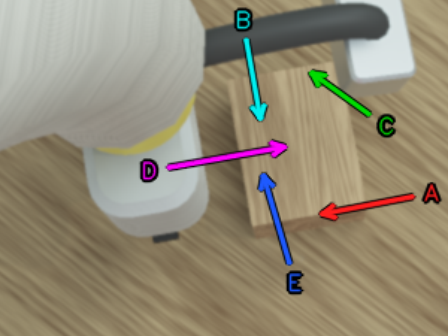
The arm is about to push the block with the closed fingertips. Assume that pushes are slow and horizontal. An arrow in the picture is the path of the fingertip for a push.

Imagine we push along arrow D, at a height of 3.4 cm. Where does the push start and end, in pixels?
From [169, 167] to [284, 146]

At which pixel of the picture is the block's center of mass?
[296, 151]

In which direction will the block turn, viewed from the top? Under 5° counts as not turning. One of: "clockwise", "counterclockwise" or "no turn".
no turn
